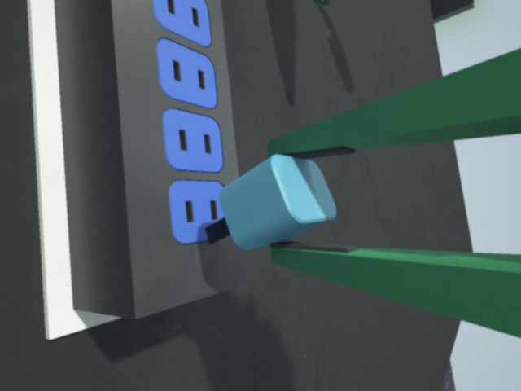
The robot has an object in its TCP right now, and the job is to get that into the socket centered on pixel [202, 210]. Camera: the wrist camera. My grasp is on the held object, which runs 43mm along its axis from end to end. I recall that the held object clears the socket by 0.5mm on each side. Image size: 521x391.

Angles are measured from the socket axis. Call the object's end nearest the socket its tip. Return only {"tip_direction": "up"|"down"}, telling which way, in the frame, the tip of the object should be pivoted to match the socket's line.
{"tip_direction": "up"}

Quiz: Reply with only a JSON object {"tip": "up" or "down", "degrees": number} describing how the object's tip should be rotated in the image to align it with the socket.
{"tip": "up", "degrees": 17}

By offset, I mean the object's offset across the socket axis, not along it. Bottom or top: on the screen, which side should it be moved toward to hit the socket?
top

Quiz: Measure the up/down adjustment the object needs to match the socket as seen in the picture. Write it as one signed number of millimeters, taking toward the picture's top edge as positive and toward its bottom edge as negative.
+10.1 mm

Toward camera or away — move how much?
3.3 mm toward the camera.

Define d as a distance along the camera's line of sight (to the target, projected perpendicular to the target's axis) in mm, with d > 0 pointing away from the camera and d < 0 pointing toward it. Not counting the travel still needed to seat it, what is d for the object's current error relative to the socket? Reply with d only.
3.3
